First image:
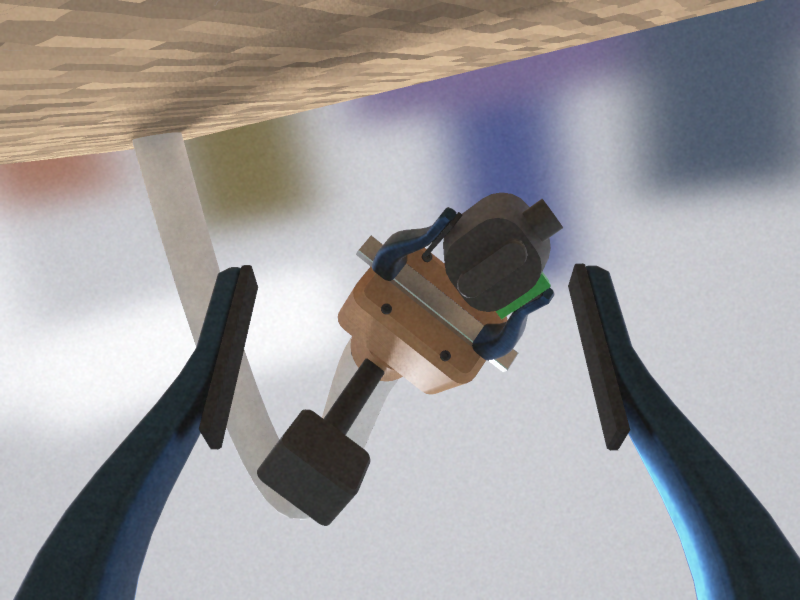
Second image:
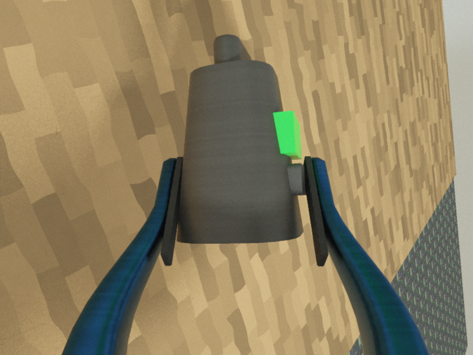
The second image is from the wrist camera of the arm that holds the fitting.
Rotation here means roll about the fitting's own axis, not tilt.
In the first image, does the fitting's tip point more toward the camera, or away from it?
Toward
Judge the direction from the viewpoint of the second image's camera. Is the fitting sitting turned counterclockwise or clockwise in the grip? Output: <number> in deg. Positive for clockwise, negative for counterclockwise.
-14.6
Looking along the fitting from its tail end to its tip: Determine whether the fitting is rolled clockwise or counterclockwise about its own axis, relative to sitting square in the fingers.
Counterclockwise
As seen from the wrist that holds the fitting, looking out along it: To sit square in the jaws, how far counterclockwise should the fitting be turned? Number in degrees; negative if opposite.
-14.6
